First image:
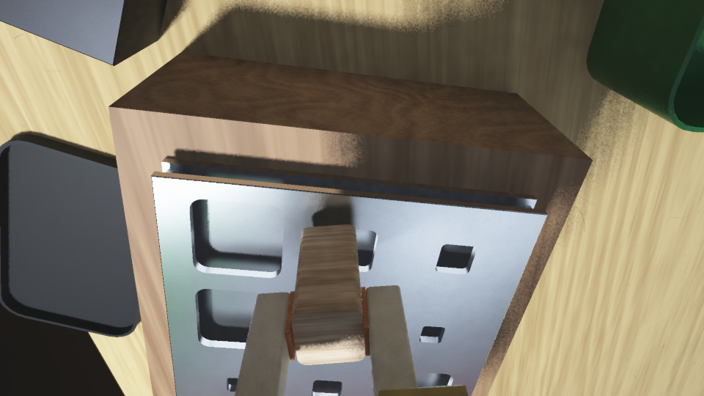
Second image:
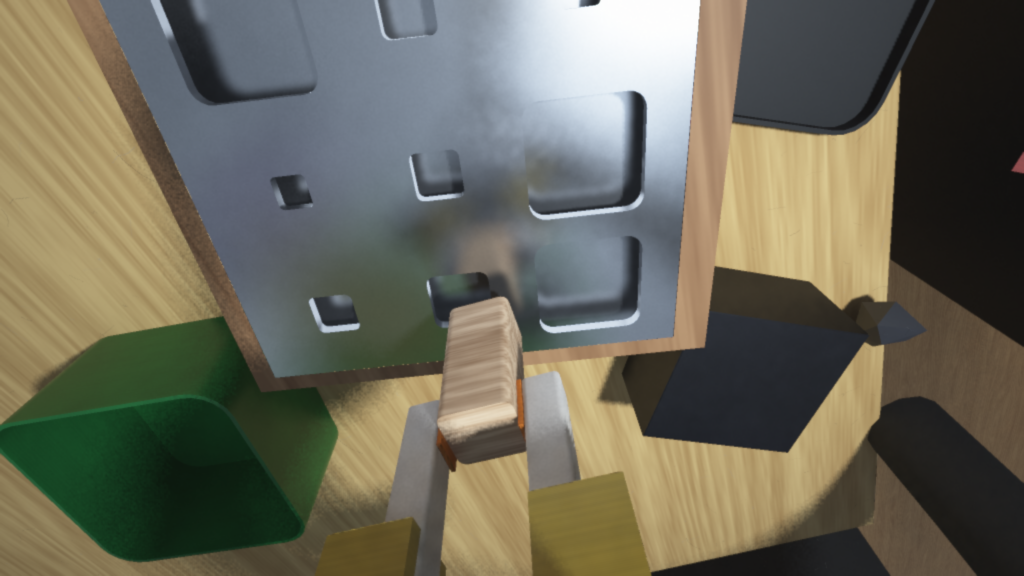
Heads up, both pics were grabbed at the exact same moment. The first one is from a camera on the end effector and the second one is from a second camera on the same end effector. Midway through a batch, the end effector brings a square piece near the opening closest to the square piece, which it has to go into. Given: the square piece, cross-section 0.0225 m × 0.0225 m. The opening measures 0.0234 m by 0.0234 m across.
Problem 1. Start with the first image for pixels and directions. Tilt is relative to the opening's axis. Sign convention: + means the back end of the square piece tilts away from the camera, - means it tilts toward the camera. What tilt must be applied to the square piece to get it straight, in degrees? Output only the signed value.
+3
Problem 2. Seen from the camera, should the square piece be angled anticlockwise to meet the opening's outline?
No
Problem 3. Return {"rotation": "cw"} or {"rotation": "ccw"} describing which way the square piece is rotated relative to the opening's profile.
{"rotation": "ccw"}
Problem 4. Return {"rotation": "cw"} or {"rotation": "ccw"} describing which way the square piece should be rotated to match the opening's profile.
{"rotation": "cw"}
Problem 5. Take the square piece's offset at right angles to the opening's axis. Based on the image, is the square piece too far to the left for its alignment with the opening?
Yes
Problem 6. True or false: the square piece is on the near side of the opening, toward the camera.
True
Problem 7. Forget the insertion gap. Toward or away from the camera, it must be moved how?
Away from the camera
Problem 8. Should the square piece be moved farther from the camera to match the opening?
Yes
